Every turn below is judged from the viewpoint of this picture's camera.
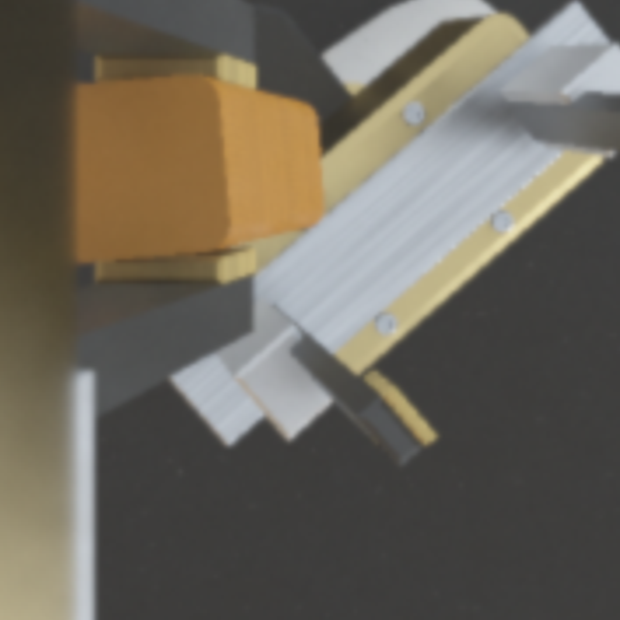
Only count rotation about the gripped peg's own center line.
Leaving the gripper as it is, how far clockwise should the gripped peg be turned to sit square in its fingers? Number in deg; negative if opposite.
5
